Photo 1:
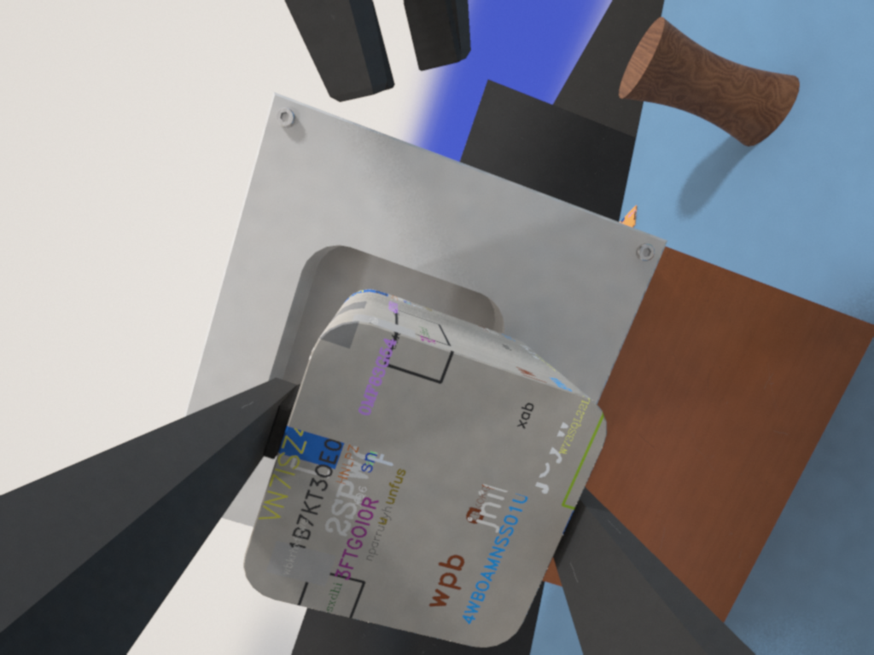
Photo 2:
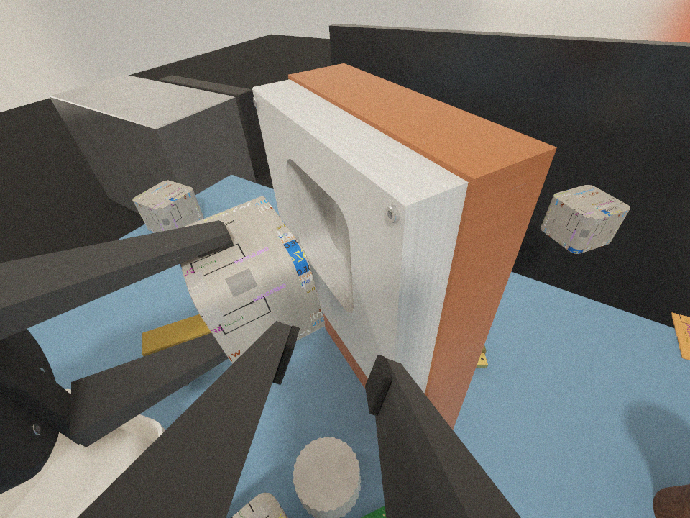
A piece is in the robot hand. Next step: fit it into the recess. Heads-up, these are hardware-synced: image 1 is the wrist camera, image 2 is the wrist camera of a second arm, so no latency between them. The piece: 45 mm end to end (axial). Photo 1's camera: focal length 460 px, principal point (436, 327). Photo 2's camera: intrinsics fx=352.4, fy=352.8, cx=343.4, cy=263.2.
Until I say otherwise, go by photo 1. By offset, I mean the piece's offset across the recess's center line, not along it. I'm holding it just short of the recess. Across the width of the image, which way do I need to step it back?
To the left.

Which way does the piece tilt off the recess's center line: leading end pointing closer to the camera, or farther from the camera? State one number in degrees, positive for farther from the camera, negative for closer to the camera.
-1

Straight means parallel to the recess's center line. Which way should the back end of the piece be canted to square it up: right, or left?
It should be canted left.

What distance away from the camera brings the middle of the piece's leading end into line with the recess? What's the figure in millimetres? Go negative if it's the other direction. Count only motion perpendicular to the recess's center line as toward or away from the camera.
-5.4

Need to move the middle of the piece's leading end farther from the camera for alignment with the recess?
No

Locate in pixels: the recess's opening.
(382, 368)

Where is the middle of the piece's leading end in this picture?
(415, 407)

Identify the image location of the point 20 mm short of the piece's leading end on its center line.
(419, 438)

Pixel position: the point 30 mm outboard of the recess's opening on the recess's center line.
(370, 401)

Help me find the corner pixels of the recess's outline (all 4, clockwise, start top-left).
(313, 233), (515, 305), (444, 489), (253, 429)

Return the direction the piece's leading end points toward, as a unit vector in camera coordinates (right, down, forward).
[-0.09, -0.20, 0.98]

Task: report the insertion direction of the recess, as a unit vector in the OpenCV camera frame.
[-0.02, -0.18, 0.98]

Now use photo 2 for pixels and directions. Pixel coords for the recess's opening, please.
(318, 237)

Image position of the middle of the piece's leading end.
(293, 261)

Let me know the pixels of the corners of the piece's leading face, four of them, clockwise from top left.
(259, 190), (306, 252), (327, 331), (285, 267)

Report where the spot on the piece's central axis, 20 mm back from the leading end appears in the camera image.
(256, 278)

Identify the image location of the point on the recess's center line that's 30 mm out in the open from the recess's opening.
(259, 259)

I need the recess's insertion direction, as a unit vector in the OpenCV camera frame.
[0.87, -0.37, 0.33]

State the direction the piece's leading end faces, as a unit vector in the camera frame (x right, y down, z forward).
[0.86, -0.42, 0.28]

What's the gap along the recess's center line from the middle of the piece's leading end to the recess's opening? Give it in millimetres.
13.5 mm

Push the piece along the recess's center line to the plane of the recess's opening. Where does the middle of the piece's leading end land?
(318, 251)

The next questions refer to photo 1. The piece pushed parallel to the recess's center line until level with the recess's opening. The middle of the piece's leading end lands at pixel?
(416, 392)

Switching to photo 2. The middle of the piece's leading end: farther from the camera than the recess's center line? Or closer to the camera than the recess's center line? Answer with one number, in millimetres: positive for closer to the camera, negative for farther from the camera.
-10.7

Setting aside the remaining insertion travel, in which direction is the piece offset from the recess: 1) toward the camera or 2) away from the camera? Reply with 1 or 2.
2
